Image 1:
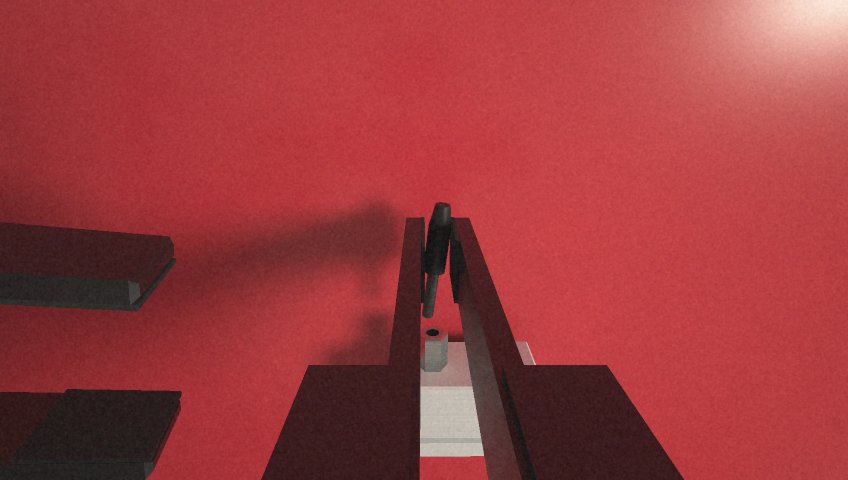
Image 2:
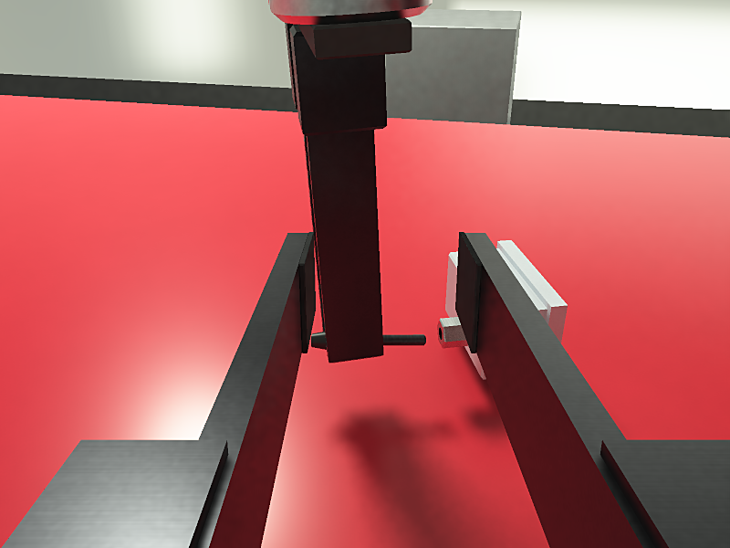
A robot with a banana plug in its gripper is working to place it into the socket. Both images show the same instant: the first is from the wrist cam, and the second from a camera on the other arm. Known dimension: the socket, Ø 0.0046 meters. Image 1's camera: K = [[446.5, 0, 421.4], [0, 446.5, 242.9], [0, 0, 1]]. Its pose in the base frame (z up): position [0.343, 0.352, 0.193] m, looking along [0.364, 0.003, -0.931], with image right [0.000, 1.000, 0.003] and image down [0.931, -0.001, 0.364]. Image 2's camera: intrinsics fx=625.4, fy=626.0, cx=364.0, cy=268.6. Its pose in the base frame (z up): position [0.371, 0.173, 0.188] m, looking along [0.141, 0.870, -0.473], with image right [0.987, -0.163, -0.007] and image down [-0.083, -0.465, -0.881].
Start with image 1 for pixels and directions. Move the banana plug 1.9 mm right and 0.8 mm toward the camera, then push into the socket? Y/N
No. Swing the banana plug's back end 6.6° left, pivoting on its leading end. Then make that move, and guide it straight in.
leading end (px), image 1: [427, 316]
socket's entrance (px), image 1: [432, 332]
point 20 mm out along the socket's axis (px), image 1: [433, 281]
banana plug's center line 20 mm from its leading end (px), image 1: [434, 265]
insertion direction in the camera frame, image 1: [0.00, 0.93, 0.36]
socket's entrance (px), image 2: [440, 333]
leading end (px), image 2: [425, 340]
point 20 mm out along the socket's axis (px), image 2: [386, 339]
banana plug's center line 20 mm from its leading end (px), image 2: [370, 340]
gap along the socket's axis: 6.1 mm
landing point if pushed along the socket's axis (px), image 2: [441, 338]
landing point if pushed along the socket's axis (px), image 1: [427, 331]
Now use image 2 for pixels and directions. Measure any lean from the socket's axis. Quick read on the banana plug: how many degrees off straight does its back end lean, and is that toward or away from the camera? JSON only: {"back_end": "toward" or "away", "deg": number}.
{"back_end": "away", "deg": 4.2}
